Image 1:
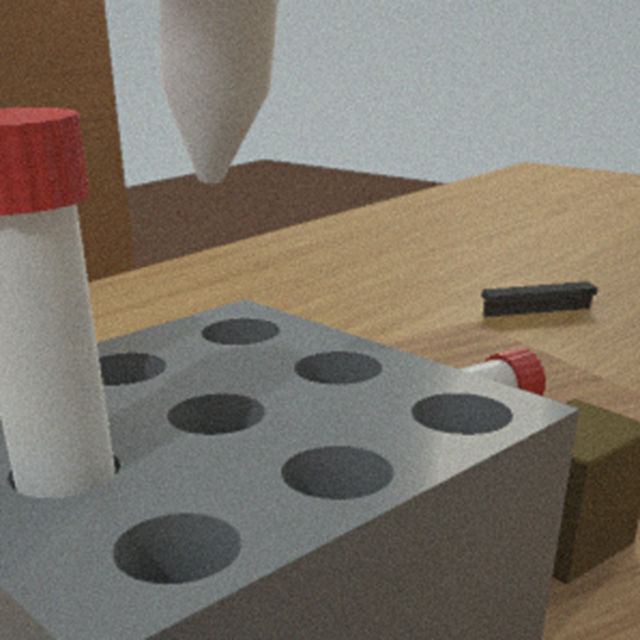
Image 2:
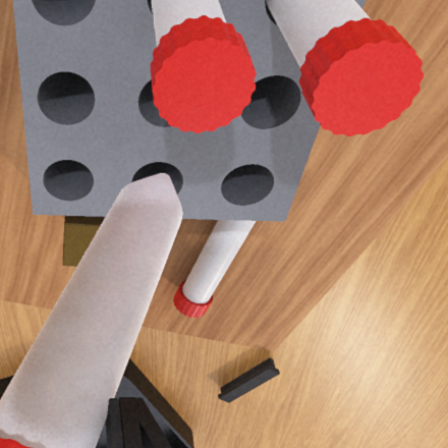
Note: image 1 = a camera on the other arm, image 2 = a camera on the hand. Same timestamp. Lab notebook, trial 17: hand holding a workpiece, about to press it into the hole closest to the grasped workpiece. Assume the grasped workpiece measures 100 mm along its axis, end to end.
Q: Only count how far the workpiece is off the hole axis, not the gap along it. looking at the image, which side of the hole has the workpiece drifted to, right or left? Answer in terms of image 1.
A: right
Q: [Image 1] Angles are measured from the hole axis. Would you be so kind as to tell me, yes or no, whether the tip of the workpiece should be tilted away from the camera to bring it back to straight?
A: No
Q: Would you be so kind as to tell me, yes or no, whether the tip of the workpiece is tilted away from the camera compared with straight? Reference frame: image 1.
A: Yes
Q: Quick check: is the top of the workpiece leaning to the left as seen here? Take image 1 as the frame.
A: No.
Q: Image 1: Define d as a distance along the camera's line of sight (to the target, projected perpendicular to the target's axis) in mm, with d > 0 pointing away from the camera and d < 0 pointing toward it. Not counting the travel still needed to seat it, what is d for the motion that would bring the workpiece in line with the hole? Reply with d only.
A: 3.8
